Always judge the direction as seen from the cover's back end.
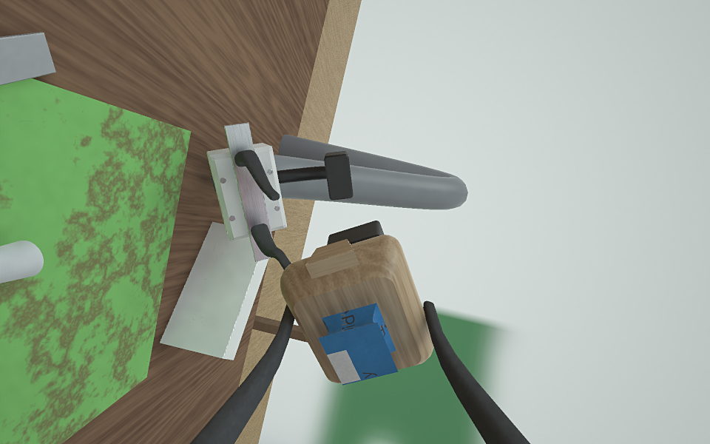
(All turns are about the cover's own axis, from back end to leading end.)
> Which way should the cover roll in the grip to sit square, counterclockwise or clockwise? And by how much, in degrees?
clockwise, 19°
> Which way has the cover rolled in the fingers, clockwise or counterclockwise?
counterclockwise
